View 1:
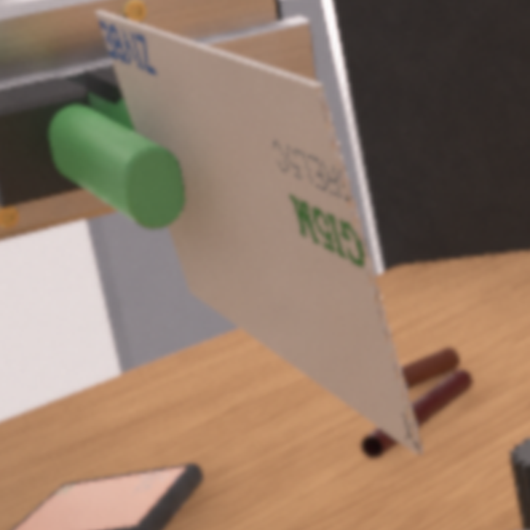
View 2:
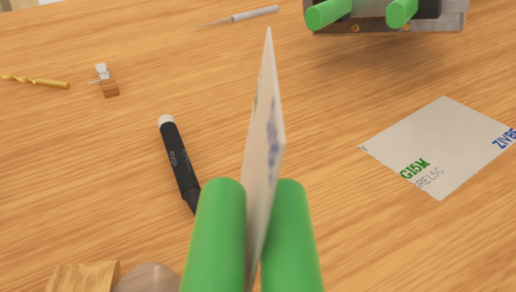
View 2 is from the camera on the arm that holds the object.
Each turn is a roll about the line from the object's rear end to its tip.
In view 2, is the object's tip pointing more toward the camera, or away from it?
away
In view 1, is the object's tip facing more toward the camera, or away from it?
toward
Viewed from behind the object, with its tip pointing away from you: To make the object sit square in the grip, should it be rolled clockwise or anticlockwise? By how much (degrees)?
9° anticlockwise
